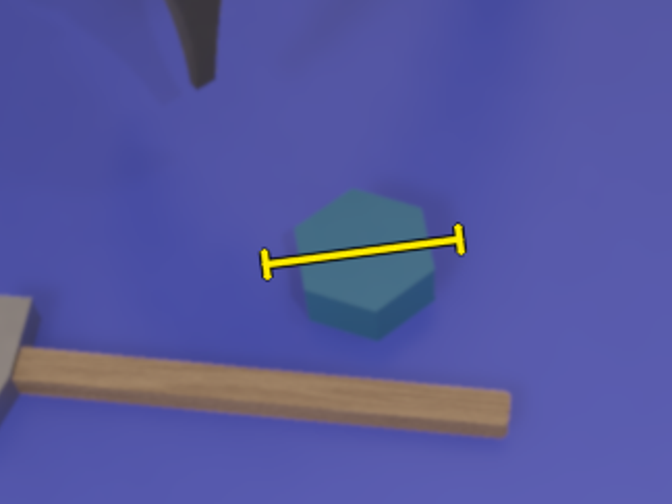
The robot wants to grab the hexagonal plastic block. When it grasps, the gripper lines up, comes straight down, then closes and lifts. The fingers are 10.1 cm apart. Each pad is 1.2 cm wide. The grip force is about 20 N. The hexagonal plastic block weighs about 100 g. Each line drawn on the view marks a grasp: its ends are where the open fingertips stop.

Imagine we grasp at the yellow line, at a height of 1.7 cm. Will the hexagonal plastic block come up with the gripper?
Yes.
